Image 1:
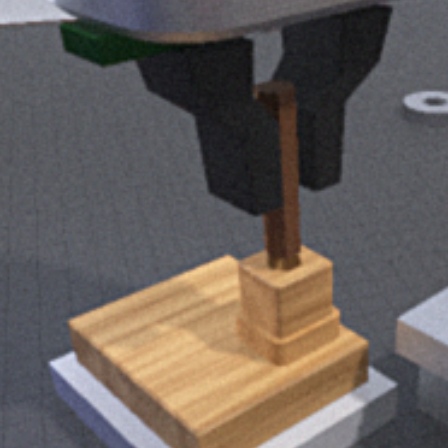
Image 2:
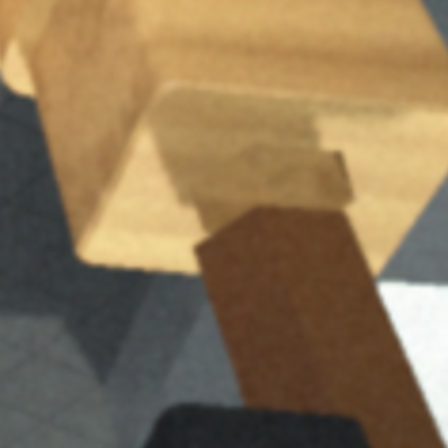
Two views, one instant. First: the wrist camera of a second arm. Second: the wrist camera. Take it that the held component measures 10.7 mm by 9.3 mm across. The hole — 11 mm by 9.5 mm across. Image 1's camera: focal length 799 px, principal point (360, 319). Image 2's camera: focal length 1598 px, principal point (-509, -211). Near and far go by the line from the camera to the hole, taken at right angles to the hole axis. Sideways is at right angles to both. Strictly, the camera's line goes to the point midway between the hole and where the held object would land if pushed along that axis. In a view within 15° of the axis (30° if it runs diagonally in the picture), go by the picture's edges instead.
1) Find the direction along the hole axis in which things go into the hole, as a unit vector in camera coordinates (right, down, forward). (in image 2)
[0.07, -0.61, 0.79]
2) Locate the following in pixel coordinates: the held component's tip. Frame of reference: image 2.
(276, 253)
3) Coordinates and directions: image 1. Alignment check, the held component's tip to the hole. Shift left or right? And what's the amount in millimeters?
0.3 mm right
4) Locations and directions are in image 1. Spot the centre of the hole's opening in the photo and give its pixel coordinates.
(284, 262)
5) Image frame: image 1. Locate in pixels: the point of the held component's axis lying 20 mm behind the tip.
(279, 184)
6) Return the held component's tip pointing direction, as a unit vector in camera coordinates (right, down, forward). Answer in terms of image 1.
[-0.01, 0.83, 0.56]
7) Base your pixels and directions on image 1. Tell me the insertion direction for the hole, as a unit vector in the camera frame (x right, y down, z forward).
[-0.01, 0.83, 0.56]
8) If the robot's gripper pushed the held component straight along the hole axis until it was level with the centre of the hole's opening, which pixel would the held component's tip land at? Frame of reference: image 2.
(255, 197)
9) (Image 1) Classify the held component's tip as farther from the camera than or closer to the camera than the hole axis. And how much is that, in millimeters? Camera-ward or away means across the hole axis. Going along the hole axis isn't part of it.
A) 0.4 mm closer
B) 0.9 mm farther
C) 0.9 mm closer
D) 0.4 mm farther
C
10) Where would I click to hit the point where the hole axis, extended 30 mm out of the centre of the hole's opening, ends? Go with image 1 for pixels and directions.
(279, 163)
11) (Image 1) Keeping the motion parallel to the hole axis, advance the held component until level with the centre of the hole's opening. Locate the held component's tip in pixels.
(283, 263)
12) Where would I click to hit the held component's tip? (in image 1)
(282, 250)
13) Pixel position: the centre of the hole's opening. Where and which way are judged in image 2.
(271, 193)
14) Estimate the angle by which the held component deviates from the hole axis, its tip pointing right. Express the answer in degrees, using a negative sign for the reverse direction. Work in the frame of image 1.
0
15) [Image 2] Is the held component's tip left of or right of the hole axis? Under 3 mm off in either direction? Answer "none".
none
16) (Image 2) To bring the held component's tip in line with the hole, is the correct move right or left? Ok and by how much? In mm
1.0 mm right
